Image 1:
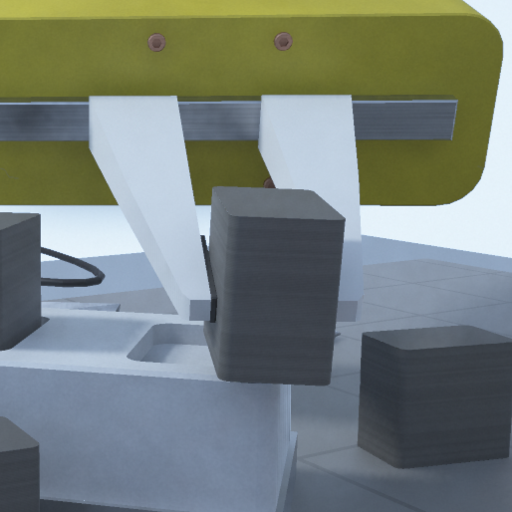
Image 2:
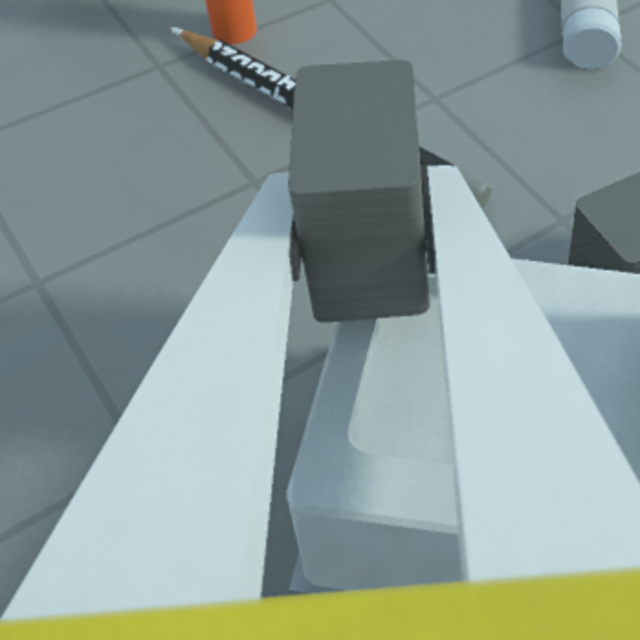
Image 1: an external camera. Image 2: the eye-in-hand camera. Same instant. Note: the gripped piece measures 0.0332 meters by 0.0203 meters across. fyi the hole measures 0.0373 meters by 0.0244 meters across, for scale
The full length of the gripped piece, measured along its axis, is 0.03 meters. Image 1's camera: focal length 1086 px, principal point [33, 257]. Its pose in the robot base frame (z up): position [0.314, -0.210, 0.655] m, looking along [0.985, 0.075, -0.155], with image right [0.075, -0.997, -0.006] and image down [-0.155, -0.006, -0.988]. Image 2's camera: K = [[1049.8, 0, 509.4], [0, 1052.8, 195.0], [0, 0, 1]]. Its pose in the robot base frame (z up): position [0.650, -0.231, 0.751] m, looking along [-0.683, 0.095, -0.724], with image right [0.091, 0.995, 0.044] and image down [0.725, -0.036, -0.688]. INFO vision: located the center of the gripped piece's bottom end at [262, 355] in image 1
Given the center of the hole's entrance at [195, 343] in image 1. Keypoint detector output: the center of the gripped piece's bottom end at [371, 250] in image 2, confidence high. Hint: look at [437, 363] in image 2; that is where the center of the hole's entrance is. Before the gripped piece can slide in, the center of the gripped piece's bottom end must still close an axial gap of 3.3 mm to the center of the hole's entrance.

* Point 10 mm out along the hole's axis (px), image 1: [196, 298]
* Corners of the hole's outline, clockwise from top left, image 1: [155, 322], [260, 328], [243, 368], [122, 360]
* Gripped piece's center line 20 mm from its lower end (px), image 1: [270, 255]
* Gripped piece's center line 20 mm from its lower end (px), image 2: [360, 168]
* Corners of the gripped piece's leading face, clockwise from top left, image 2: [317, 193], [422, 185], [430, 314], [312, 324]
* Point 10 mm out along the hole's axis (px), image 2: [436, 328]
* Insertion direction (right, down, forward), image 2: [-0.04, 0.69, 0.72]
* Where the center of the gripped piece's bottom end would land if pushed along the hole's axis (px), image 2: [371, 261]
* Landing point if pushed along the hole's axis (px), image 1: [261, 371]
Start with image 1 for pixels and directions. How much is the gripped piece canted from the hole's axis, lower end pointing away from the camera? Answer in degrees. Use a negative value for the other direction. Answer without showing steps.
4
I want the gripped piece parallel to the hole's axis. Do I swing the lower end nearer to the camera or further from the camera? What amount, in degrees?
4° nearer
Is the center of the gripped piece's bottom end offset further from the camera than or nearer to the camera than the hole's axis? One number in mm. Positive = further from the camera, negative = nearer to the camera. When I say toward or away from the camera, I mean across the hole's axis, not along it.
-22.0
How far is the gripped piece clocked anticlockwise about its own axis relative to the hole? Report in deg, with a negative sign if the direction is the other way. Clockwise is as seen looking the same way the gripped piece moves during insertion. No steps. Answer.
13
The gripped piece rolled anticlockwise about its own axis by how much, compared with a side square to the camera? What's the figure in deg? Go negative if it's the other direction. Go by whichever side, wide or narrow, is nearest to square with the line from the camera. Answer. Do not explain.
9
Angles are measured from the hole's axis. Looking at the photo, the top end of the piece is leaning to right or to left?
right
